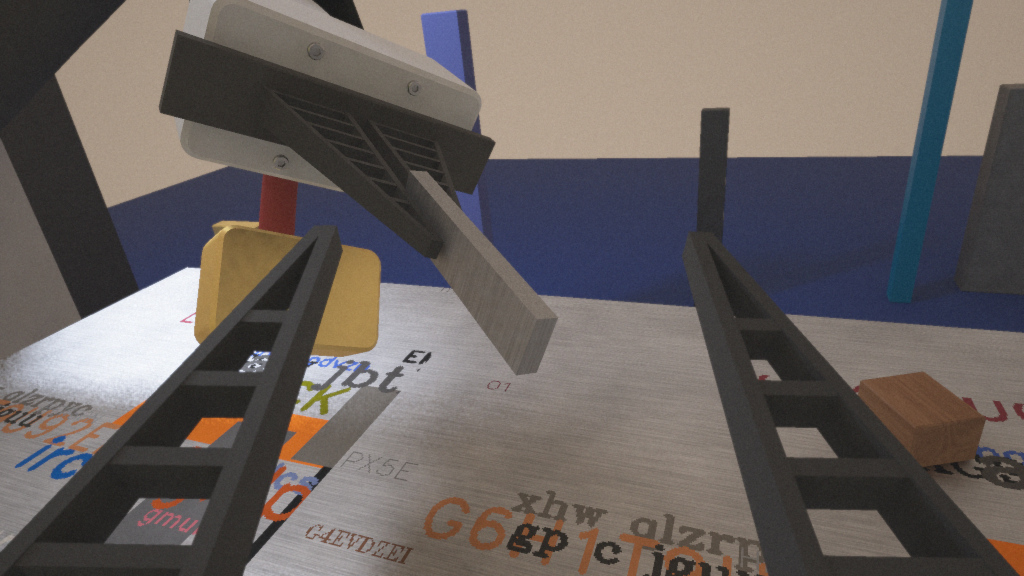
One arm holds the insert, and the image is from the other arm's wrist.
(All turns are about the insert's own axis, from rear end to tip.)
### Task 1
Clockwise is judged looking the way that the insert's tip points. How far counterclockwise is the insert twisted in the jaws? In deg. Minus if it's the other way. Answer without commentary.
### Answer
-10.4
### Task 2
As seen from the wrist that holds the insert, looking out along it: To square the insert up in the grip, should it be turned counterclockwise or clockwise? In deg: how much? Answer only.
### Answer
counterclockwise, 10.4°
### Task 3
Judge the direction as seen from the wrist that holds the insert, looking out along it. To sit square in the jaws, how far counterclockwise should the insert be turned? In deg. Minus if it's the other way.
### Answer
10.4
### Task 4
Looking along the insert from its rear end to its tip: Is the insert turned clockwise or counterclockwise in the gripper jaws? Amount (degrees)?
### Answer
clockwise, 10.4°
